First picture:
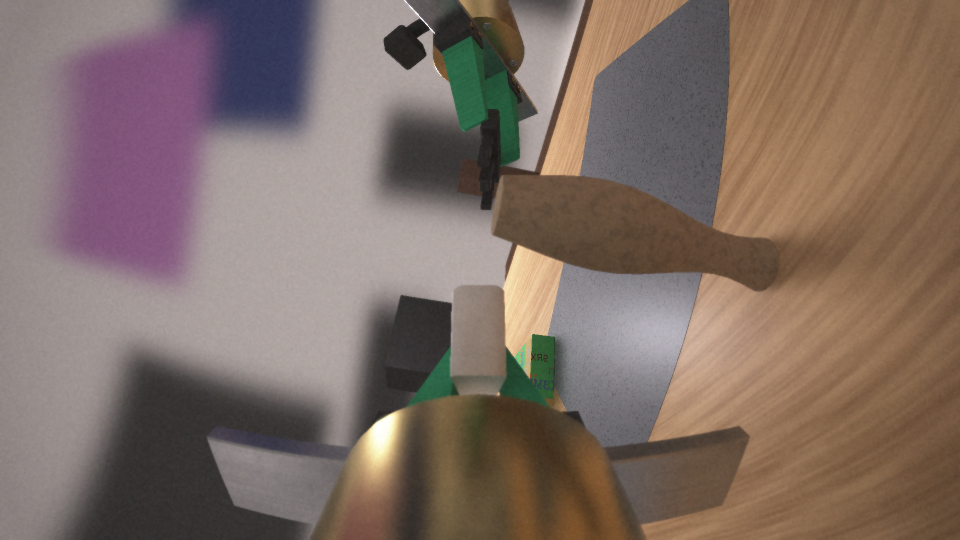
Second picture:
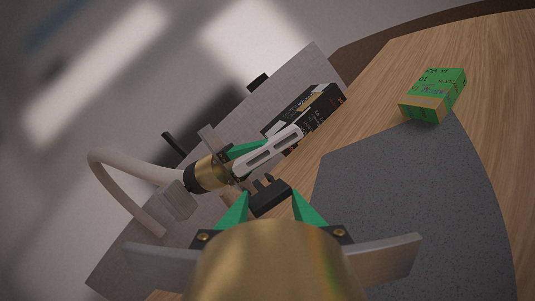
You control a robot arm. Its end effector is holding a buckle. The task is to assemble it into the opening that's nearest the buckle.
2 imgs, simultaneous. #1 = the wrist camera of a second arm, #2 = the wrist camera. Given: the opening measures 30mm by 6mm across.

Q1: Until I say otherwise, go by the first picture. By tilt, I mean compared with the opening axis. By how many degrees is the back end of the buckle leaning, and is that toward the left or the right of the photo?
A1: 6°, toward the right.
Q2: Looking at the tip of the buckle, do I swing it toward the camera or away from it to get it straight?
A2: Away
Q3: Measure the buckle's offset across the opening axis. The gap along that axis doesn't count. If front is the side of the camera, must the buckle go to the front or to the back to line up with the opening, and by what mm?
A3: To the back, 4.8 mm.
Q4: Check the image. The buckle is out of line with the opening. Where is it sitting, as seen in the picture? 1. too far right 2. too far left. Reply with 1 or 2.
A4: 1
